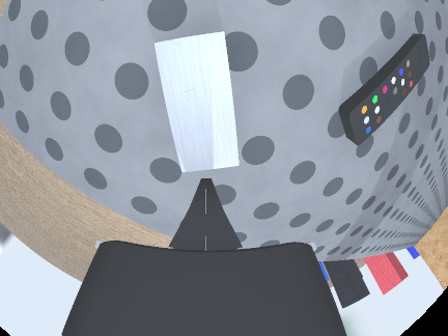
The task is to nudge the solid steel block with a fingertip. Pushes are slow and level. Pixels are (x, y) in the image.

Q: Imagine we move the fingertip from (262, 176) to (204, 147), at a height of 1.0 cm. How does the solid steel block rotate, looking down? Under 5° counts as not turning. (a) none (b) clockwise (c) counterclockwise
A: b
